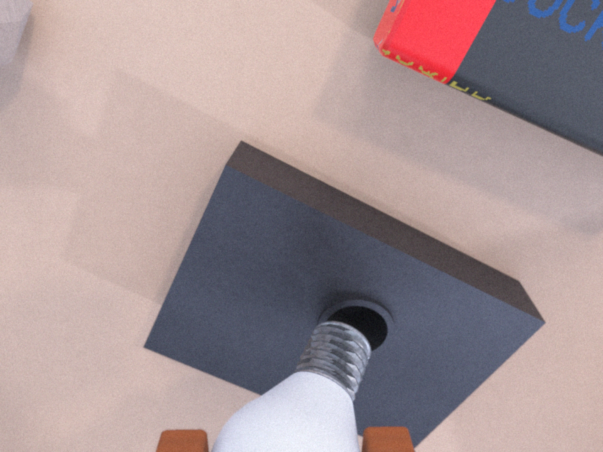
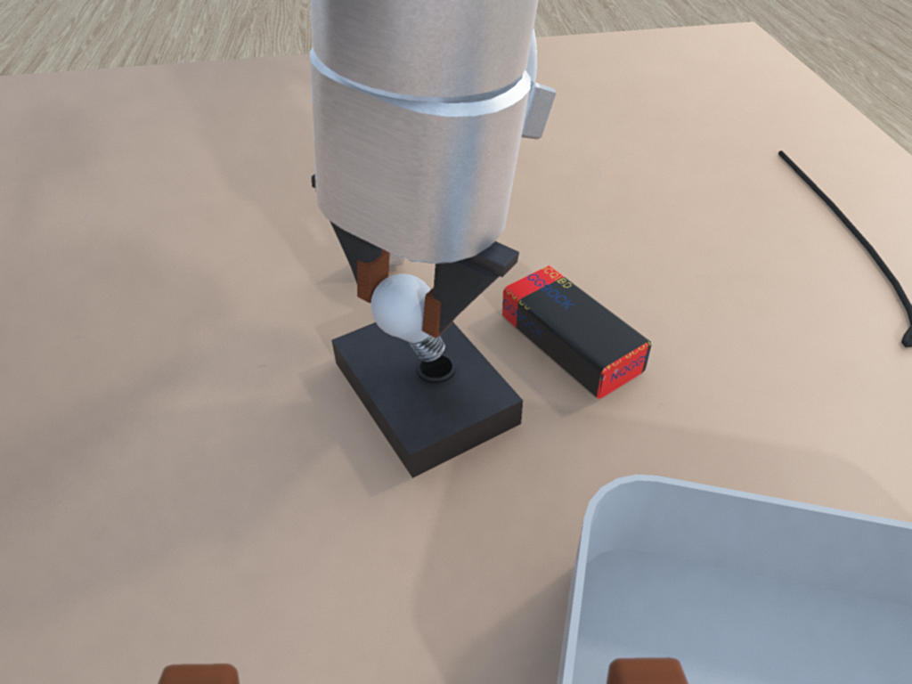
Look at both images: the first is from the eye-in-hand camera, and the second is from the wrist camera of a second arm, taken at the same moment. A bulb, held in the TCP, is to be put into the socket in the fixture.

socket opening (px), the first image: (355, 330)
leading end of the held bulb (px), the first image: (342, 340)
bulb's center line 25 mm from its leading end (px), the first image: (298, 444)
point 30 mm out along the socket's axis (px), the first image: (362, 443)
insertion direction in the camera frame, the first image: [0.07, -0.47, 0.88]
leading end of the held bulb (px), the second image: (432, 351)
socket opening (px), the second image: (436, 366)
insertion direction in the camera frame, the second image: [0.02, 0.72, 0.69]
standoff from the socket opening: 6.1 mm
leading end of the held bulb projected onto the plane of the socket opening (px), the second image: (432, 360)
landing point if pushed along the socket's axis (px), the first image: (342, 322)

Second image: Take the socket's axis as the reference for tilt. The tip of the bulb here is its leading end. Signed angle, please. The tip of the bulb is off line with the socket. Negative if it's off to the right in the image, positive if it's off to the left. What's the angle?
-22°

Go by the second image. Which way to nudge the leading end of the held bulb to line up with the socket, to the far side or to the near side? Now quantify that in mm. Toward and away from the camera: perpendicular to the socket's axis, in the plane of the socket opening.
near side, 3.9 mm

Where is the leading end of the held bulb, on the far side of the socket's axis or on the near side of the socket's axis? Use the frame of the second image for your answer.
far side

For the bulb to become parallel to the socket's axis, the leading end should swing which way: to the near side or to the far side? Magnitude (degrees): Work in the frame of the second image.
far side, 2°

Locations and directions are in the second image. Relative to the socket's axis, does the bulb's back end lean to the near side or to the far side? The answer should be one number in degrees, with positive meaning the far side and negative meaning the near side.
+2

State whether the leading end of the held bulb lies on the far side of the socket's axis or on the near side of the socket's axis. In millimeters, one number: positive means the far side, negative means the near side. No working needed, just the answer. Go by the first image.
-2.6

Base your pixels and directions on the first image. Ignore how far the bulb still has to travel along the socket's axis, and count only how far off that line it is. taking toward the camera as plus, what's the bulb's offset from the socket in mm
+2.6 mm
